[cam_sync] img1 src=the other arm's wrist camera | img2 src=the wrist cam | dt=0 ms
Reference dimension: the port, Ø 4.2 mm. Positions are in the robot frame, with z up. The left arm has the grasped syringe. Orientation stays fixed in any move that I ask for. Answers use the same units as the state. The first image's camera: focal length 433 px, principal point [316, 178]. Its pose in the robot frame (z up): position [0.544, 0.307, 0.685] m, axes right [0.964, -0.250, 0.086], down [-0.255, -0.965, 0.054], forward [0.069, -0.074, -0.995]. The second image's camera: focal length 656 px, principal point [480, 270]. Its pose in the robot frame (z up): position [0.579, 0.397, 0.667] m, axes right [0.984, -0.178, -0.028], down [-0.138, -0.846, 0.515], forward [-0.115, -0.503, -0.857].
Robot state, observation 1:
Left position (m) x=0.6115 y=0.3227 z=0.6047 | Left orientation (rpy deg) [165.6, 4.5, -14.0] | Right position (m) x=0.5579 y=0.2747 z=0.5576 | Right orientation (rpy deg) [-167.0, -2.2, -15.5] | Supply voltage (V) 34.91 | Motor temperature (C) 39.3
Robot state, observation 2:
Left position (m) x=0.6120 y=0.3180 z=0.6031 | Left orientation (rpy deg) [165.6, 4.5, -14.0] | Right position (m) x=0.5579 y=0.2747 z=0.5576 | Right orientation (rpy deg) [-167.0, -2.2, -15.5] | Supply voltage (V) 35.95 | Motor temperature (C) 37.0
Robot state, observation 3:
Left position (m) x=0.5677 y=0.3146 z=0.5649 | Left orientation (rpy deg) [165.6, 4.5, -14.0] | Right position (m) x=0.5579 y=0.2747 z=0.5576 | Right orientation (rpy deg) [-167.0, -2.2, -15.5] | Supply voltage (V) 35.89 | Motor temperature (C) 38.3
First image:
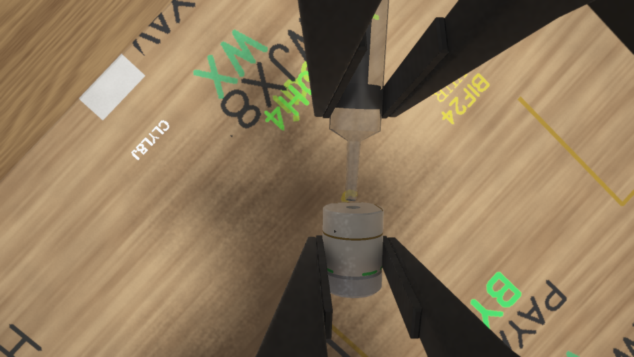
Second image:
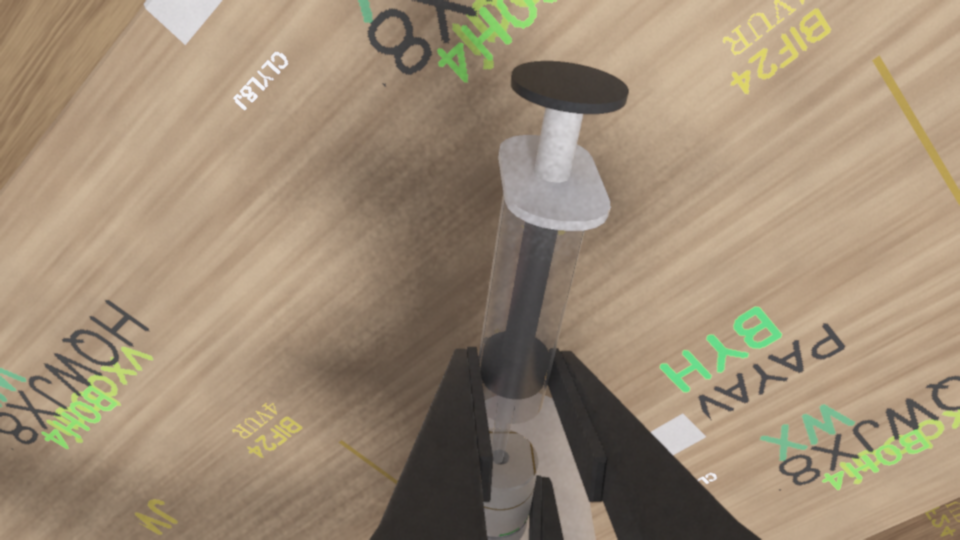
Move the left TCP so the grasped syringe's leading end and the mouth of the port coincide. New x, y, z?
x=0.5682 y=0.3120 z=0.5622
